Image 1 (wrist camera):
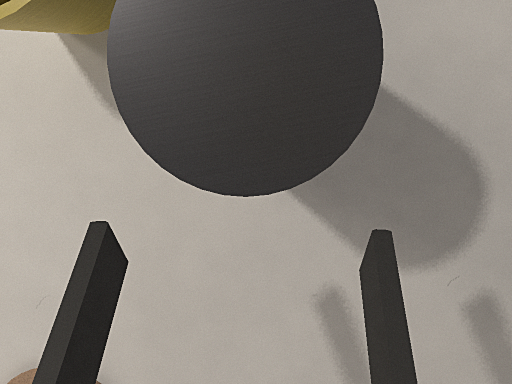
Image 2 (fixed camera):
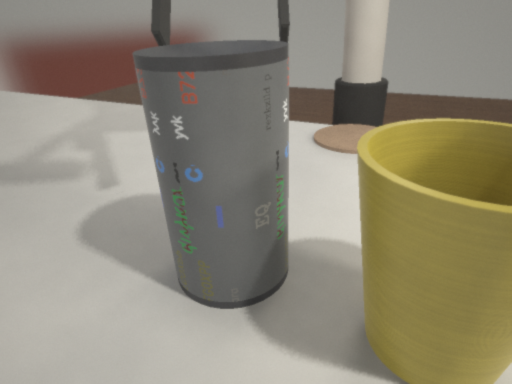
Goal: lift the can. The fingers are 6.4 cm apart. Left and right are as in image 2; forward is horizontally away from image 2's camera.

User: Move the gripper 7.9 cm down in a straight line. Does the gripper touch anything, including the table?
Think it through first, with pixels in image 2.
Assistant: Path of the gripper's tip: (222, 41) to (233, 170)
Height above the table: 12.1 cm to 4.2 cm
Nothing is in the way.
Answer: No
